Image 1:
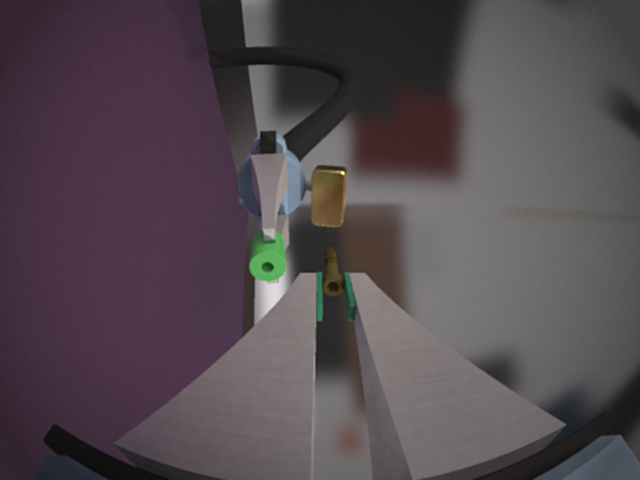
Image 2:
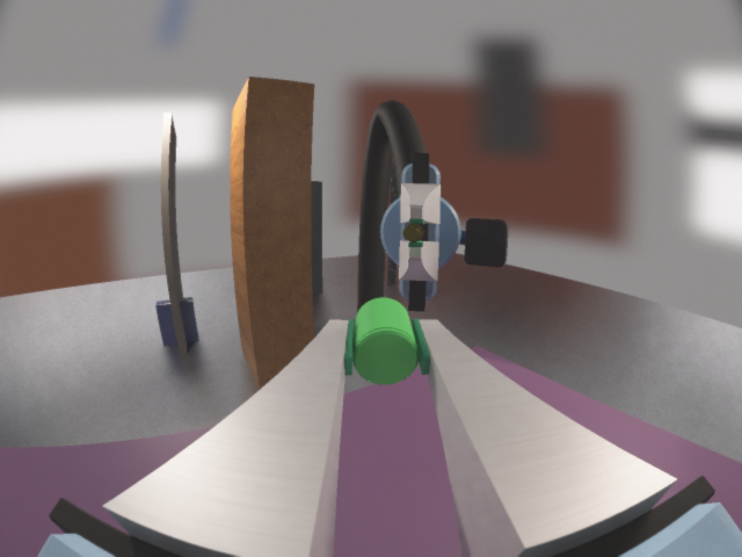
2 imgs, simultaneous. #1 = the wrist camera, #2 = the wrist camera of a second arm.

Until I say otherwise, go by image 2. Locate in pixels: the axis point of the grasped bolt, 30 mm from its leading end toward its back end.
(413, 233)

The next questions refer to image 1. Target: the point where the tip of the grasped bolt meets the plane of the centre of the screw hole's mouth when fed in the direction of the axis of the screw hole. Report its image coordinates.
(328, 248)

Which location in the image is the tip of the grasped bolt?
(329, 252)

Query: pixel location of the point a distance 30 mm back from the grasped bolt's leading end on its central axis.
(332, 277)

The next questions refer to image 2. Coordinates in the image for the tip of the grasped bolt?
(410, 233)

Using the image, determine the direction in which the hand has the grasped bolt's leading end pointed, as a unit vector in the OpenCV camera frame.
[-0.18, 0.15, -0.97]

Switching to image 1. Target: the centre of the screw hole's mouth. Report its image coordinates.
(267, 267)

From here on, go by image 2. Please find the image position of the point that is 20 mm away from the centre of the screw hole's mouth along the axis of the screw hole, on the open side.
(380, 302)

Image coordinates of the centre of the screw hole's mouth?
(382, 321)

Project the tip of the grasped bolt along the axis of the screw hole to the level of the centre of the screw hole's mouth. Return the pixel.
(412, 235)

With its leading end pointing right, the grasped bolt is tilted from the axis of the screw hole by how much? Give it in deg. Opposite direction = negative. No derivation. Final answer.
-8

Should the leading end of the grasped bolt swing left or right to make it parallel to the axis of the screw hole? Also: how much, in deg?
Right, 8°

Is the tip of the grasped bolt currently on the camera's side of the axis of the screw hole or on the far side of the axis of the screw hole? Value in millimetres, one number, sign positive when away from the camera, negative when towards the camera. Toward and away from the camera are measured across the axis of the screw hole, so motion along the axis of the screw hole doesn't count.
-30.2

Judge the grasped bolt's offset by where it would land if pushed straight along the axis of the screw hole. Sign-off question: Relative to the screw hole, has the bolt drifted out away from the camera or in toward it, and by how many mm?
In toward the camera, 30.2 mm

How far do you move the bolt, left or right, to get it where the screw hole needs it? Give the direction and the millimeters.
19.4 mm left

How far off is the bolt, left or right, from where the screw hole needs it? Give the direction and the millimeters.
19.4 mm right

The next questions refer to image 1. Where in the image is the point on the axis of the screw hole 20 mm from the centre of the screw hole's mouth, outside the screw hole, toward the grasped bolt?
(267, 290)

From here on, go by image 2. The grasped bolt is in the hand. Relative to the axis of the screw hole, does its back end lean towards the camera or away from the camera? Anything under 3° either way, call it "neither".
Away

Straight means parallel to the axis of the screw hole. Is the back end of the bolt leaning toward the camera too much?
No

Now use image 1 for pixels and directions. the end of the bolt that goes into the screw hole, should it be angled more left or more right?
left

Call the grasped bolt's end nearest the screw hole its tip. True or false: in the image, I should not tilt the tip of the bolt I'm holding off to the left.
False
